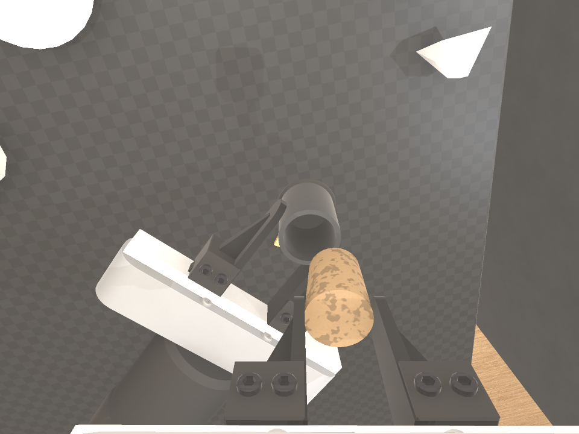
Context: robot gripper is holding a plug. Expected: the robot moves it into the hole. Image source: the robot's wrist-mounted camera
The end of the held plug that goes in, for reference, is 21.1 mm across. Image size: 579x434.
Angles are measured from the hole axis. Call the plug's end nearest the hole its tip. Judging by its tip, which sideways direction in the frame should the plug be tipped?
Left

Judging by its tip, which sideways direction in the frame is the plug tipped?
Right

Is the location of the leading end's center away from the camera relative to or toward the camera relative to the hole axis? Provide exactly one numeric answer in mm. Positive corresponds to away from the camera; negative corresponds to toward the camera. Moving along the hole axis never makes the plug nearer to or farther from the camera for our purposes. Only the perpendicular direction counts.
8.3

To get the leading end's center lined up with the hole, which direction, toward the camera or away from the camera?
Toward

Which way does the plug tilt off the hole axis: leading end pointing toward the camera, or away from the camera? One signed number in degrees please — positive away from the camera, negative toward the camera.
2.6
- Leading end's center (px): (334, 270)
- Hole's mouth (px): (309, 238)
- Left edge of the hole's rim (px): (283, 242)
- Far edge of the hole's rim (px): (313, 260)
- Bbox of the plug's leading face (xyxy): [309, 247, 359, 291]
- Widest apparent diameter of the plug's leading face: 50 px
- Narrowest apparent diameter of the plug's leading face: 43 px
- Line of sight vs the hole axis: 28.0 deg
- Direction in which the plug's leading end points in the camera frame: [0.06, -0.38, 0.92]
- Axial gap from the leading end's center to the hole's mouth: 13.7 mm
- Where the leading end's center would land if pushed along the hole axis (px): (330, 252)
